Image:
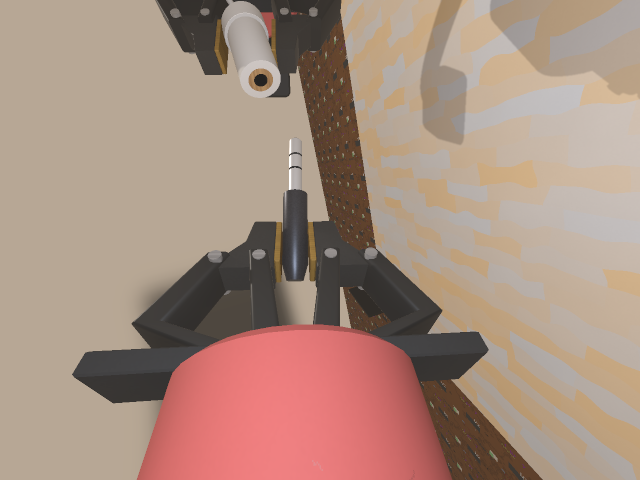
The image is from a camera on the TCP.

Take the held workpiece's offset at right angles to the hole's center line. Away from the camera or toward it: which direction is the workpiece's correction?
Toward the camera.

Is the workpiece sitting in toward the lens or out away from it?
out

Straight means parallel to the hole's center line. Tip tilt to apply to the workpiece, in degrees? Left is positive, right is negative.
+16°

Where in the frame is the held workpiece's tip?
(295, 140)

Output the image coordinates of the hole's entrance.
(260, 80)

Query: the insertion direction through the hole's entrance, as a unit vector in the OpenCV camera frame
[-0.30, -0.91, 0.29]

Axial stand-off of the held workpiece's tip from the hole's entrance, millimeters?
31.8 mm

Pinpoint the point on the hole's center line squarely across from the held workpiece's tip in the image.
(277, 130)

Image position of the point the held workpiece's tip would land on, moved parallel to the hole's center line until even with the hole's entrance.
(279, 93)
